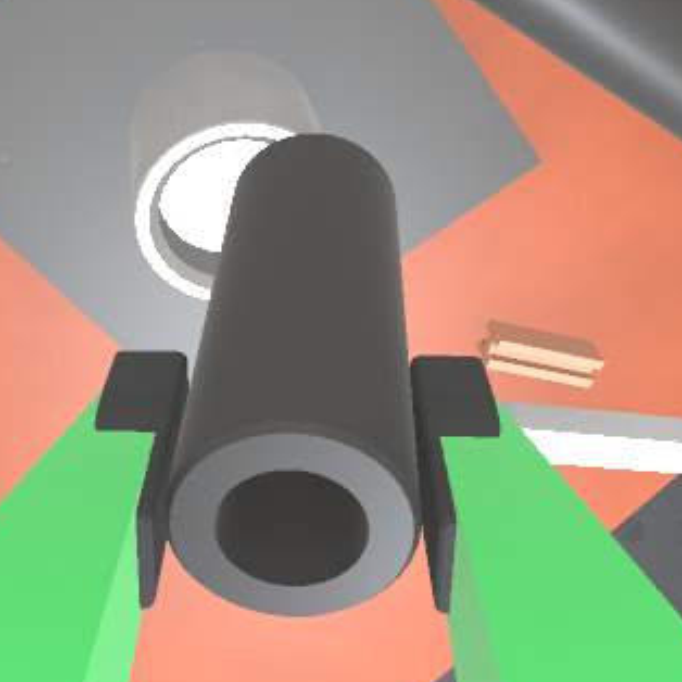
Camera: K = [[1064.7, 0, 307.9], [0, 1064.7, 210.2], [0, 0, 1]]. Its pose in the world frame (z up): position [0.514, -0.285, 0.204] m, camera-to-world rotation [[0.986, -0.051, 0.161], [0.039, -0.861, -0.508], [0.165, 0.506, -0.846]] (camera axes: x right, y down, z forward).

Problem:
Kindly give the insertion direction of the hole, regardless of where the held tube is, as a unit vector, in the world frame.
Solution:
[0.00, 0.00, -1.00]
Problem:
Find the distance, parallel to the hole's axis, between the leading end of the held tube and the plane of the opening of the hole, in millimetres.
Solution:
6 mm
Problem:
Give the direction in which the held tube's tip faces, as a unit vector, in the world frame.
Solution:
[0.20, -0.05, -0.98]
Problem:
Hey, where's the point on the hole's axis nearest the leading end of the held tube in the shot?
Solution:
(245, 235)
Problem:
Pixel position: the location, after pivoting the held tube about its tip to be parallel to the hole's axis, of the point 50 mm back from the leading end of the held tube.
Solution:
(375, 392)
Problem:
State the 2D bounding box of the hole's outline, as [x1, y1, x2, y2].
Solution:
[159, 145, 320, 284]
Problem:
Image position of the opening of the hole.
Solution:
(241, 217)
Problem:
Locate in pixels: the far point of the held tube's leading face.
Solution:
(330, 278)
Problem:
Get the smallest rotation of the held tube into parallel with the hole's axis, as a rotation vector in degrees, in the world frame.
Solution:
[3, 12, 0]
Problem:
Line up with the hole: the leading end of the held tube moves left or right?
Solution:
Left
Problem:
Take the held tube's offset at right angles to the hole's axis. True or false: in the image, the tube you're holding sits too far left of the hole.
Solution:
False
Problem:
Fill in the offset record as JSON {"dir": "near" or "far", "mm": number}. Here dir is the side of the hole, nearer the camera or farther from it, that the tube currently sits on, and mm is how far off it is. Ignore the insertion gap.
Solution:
{"dir": "near", "mm": 2}
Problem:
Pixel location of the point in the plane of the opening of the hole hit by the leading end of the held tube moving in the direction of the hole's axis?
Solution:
(308, 191)
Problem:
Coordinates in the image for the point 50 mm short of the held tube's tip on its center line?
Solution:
(302, 378)
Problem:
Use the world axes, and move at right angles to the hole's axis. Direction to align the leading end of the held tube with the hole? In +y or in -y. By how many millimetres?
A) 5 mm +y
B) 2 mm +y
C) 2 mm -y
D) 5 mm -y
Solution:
D
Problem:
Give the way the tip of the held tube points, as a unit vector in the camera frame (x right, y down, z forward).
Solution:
[0.04, -0.46, 0.89]
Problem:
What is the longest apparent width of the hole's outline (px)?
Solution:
162 px
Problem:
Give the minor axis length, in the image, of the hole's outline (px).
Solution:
137 px
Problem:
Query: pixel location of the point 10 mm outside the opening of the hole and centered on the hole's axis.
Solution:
(247, 246)
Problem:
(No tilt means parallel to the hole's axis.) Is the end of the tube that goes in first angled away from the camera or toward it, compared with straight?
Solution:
away
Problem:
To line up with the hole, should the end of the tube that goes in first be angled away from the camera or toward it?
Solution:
toward
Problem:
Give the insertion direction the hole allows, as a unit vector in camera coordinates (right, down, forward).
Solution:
[-0.16, -0.51, 0.85]
